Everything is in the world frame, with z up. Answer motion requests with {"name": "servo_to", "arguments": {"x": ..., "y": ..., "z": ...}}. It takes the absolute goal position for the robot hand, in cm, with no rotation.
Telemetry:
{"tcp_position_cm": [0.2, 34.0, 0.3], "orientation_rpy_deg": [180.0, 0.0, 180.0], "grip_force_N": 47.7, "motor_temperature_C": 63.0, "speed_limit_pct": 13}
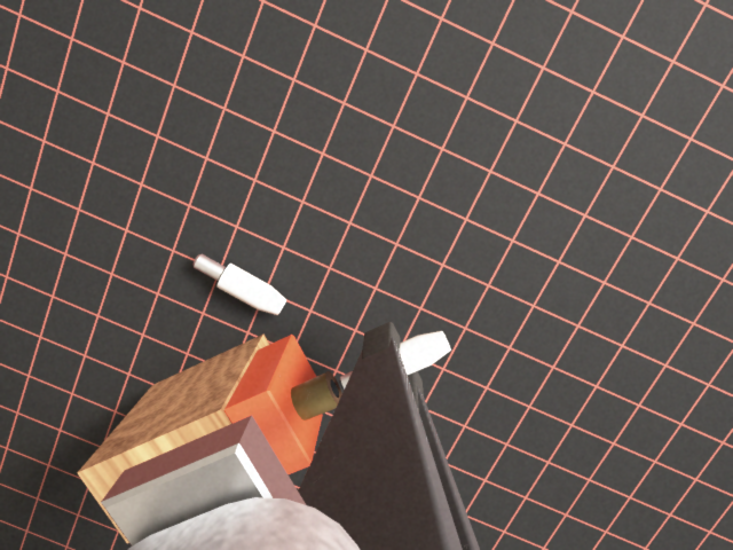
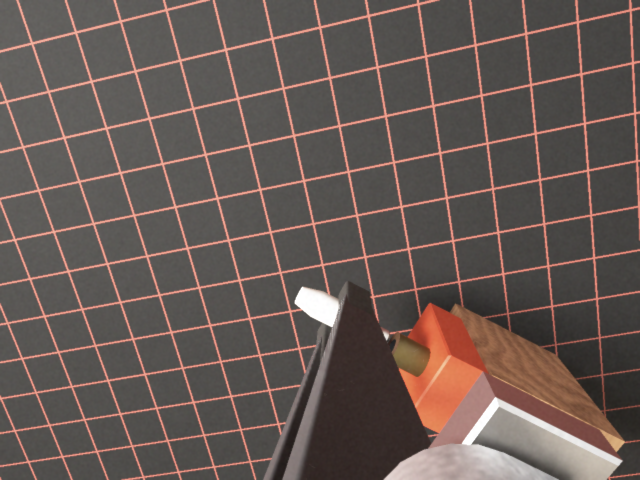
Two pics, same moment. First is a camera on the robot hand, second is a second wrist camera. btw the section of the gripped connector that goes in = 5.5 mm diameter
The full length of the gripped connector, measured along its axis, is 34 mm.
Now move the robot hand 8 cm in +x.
{"name": "servo_to", "arguments": {"x": 8.2, "y": 34.0, "z": 0.3}}
